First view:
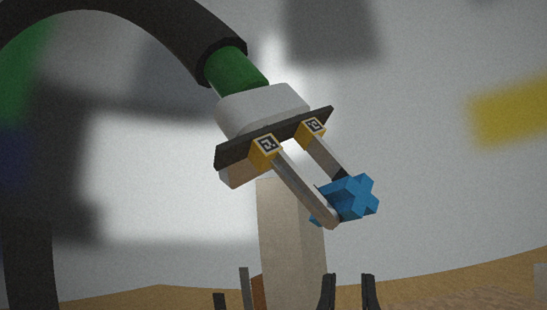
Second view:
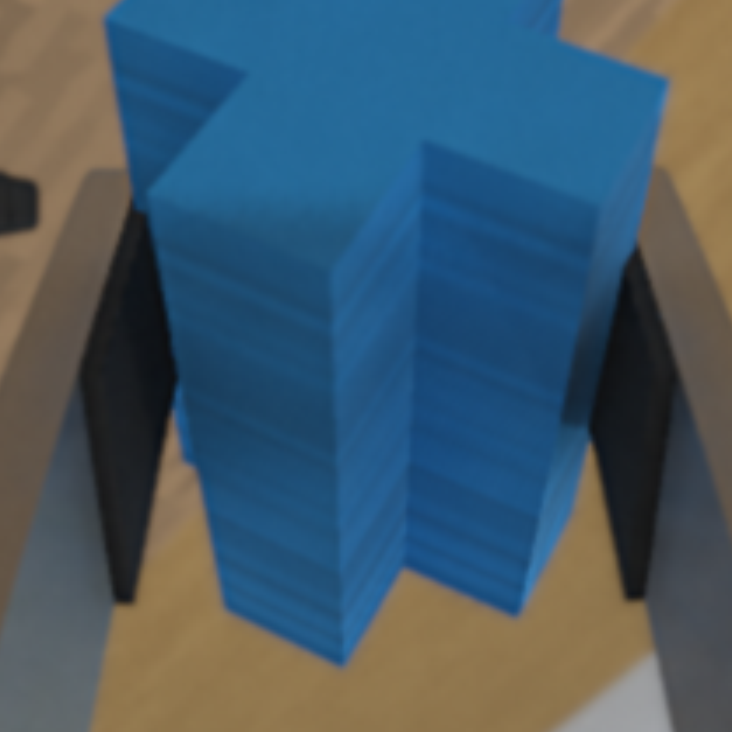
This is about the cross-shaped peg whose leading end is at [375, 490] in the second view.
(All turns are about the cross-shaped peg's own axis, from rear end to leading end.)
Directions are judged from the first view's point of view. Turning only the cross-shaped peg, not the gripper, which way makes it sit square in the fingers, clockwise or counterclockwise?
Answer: Clockwise
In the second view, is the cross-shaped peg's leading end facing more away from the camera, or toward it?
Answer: Away
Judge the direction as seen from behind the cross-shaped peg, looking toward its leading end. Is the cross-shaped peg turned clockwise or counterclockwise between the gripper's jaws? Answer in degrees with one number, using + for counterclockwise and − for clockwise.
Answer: -28
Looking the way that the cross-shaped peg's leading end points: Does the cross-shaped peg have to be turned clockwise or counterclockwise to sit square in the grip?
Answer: Counterclockwise
